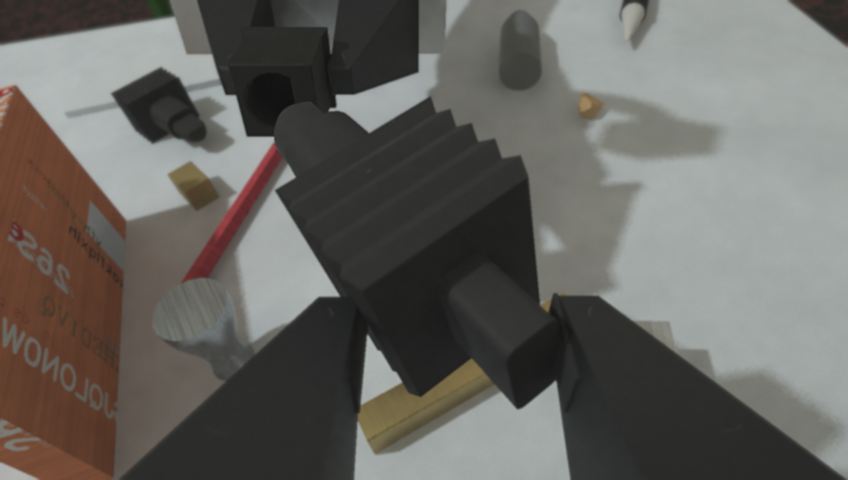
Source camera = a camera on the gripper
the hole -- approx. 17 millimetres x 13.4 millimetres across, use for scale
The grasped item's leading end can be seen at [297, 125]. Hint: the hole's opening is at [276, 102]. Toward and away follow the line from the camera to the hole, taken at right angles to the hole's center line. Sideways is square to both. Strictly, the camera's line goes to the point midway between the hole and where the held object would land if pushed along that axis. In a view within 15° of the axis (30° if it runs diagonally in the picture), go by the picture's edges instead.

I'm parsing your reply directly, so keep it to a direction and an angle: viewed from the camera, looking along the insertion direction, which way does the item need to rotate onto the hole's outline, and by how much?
clockwise 15.0°
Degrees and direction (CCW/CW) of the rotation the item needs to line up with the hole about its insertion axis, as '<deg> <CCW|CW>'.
15.0 CW
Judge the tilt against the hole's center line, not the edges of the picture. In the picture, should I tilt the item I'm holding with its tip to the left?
No
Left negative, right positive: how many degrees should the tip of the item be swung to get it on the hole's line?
28.5°
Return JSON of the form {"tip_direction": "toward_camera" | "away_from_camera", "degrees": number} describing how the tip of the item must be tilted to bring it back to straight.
{"tip_direction": "toward_camera", "degrees": 18.0}
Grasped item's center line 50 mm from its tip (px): [396, 225]
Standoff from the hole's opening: 11.4 mm
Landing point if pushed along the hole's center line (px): [304, 104]
